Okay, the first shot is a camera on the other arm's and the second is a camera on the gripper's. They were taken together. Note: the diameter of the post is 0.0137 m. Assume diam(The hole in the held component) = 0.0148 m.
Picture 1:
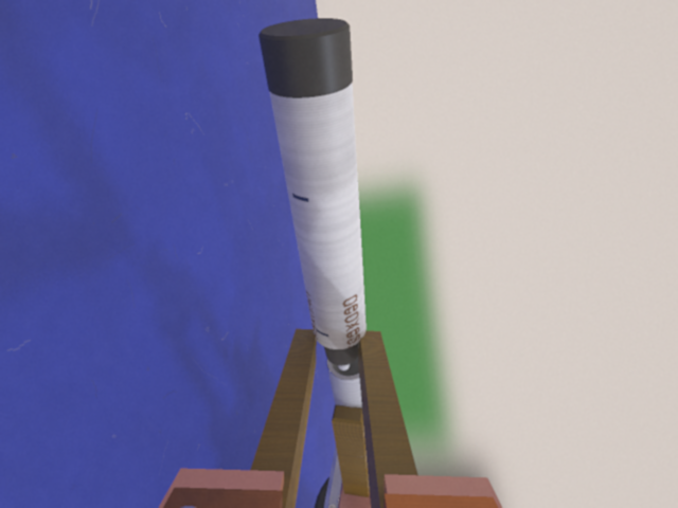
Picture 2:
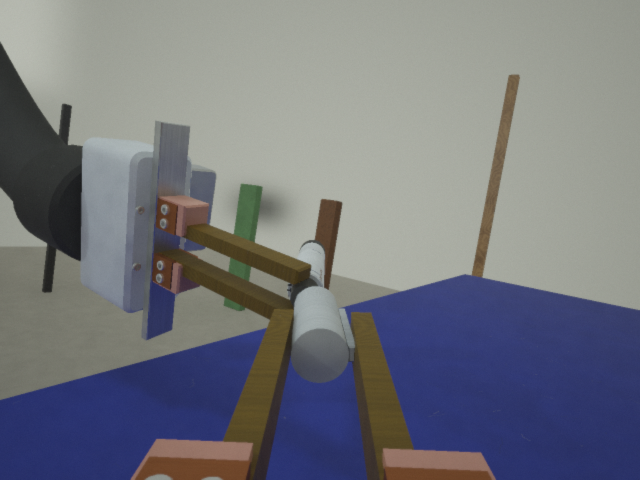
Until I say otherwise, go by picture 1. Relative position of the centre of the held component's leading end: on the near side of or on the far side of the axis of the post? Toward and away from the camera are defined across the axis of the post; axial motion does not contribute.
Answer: far side
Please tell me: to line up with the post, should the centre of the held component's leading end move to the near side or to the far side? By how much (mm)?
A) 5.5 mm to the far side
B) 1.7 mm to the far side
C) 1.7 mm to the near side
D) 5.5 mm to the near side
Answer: D
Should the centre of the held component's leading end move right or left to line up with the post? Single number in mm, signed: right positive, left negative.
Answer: -2.4
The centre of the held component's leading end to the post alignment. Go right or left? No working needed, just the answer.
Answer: left
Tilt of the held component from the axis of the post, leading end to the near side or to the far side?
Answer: near side
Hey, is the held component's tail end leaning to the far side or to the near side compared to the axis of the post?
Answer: far side
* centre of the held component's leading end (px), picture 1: [349, 359]
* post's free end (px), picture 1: [343, 365]
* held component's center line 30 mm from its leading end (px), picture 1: [354, 396]
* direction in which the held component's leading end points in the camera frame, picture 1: [-0.09, -0.74, -0.67]
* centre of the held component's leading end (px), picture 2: [315, 306]
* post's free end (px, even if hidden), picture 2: [302, 304]
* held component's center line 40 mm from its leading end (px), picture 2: [319, 348]
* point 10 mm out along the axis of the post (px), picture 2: [300, 313]
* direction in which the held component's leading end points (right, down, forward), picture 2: [-0.04, -0.17, 0.98]
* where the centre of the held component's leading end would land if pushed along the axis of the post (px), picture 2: [315, 303]
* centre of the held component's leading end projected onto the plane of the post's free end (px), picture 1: [348, 353]
